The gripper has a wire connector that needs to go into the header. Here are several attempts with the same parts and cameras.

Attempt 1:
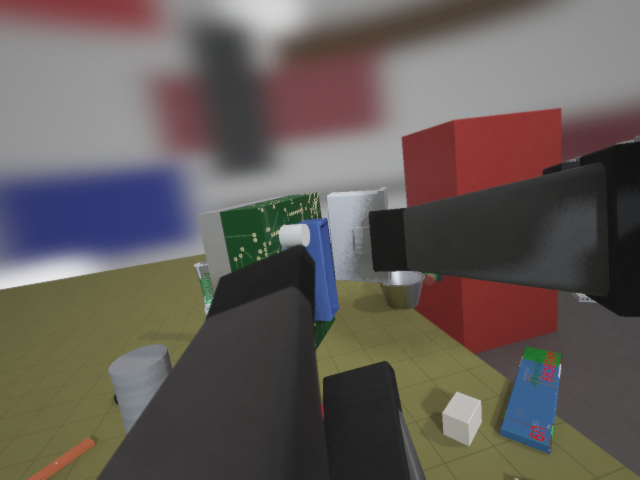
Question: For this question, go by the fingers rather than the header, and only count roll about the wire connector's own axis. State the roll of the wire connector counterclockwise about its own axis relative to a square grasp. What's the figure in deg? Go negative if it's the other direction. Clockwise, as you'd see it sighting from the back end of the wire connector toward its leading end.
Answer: +12
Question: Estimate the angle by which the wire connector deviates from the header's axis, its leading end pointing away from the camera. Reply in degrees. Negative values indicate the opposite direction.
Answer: 0
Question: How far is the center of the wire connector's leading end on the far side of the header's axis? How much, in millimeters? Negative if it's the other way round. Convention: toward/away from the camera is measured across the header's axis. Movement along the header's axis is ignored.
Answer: +3
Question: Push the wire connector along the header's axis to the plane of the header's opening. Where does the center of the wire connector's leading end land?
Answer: [330, 237]
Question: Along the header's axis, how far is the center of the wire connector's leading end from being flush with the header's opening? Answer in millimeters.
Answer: 1 mm

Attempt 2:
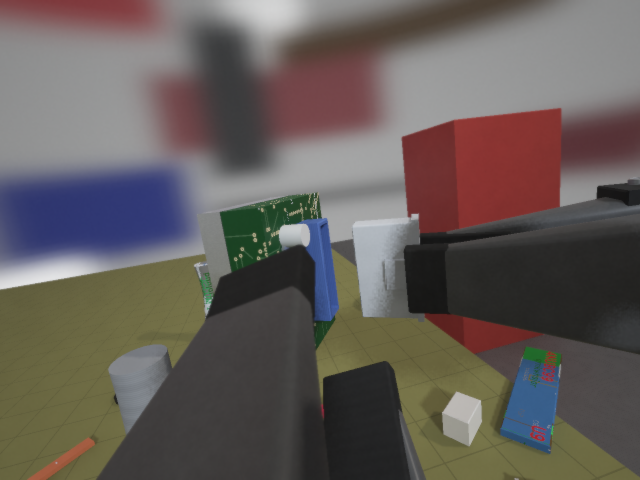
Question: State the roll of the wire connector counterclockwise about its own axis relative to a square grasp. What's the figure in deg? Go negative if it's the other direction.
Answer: +5
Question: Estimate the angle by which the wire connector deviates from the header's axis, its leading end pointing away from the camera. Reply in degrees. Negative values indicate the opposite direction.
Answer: -3
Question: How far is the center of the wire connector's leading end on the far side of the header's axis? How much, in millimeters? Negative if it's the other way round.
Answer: -4
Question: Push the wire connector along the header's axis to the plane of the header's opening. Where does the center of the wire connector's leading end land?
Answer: [325, 270]
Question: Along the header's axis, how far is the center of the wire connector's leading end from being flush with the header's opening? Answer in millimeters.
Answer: 12 mm

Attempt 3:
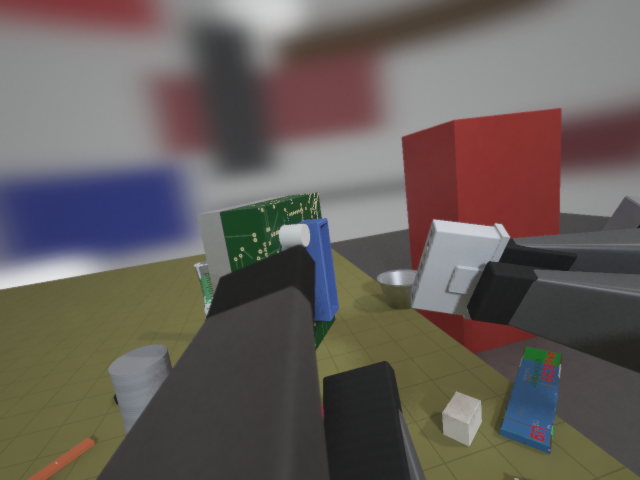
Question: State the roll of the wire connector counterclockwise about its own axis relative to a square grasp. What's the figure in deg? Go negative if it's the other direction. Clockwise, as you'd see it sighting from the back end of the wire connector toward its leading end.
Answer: 0
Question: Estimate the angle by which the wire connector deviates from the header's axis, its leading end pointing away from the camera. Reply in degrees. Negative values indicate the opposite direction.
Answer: -17
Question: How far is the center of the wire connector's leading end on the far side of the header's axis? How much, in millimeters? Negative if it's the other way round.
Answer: 0
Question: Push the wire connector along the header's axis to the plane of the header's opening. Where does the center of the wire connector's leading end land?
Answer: [329, 268]
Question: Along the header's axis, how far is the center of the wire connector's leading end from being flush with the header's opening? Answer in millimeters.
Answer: 32 mm

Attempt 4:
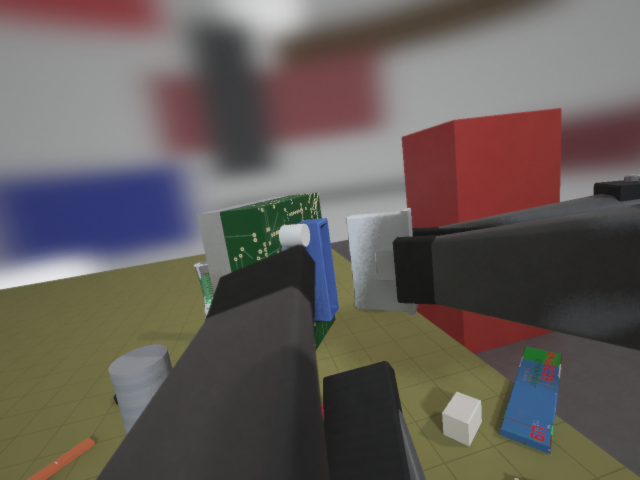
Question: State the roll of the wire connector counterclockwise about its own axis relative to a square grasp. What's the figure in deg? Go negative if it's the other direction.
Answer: 0
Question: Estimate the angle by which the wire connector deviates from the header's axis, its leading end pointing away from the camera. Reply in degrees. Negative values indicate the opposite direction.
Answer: +3
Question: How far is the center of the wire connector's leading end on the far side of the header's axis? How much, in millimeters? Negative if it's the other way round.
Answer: -1
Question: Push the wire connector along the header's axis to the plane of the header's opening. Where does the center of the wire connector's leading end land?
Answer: [328, 262]
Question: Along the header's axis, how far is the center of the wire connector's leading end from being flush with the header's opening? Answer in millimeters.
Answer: 9 mm

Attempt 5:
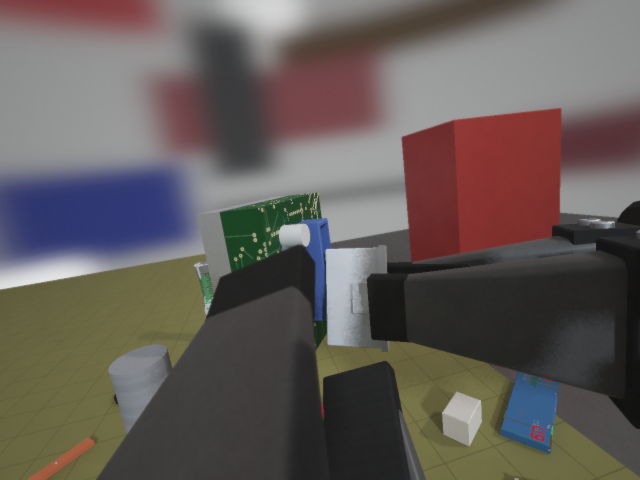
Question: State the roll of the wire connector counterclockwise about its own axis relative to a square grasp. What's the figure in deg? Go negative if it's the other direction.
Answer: -12
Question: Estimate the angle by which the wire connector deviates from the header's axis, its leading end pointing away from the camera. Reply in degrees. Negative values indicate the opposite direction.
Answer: -4
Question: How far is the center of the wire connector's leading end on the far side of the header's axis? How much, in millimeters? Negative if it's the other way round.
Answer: -3
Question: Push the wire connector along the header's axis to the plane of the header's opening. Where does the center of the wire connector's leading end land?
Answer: [327, 295]
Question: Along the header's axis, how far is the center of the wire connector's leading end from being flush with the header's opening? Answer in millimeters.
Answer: 1 mm

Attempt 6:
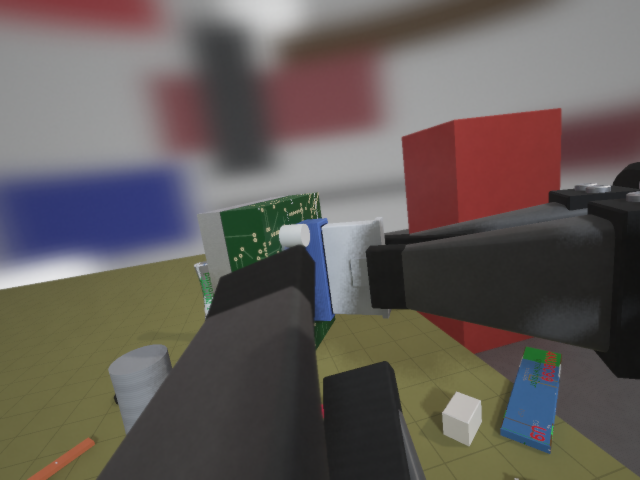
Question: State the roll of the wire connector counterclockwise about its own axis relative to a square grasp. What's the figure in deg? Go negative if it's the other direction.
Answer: 0
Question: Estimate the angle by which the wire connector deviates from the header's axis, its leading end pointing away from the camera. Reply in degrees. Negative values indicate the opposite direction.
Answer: 0
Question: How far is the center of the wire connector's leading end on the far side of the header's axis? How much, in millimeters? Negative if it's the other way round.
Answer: 0
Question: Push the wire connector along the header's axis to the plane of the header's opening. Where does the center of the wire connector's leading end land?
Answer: [329, 269]
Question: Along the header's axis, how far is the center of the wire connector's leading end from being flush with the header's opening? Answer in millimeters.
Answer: 0 mm

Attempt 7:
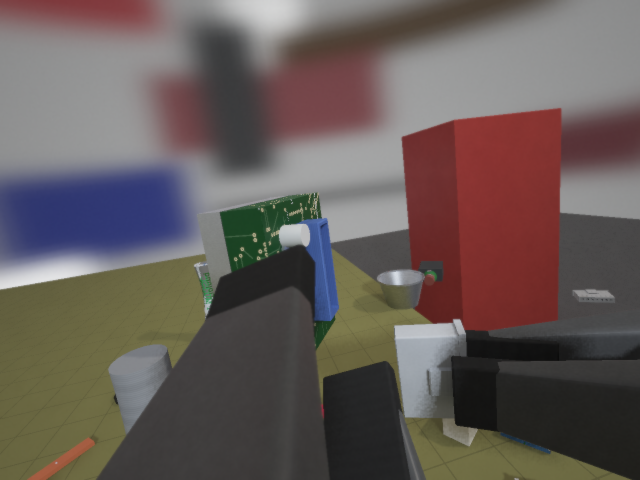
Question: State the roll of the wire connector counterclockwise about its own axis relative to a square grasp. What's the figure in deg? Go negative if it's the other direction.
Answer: +8
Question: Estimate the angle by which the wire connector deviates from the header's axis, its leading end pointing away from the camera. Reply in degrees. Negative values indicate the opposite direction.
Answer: -7
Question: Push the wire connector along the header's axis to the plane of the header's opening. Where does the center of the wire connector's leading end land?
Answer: [332, 366]
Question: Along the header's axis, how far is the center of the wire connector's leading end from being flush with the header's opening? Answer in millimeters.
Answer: 23 mm

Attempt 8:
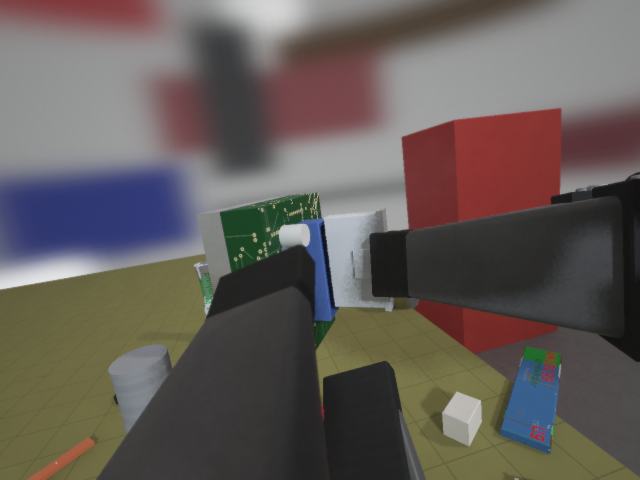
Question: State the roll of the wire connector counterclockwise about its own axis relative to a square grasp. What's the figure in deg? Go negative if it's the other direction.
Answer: +9
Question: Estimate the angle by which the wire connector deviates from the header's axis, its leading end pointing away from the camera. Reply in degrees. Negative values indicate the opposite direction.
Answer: 0
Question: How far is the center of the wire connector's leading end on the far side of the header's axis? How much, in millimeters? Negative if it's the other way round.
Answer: -1
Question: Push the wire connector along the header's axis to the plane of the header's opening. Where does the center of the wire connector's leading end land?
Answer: [328, 261]
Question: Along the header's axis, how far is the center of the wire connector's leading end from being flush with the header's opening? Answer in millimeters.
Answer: 1 mm
